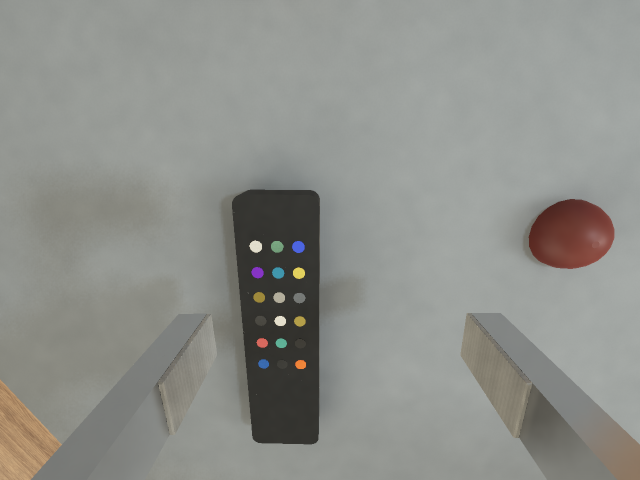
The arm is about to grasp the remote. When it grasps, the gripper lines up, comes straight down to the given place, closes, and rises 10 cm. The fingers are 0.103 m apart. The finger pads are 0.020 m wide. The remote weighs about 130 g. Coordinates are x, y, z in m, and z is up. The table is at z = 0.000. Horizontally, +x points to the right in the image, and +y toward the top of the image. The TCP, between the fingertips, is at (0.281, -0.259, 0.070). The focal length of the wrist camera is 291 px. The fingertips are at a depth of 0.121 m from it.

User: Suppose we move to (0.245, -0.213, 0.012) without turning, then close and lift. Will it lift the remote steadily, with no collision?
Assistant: Yes
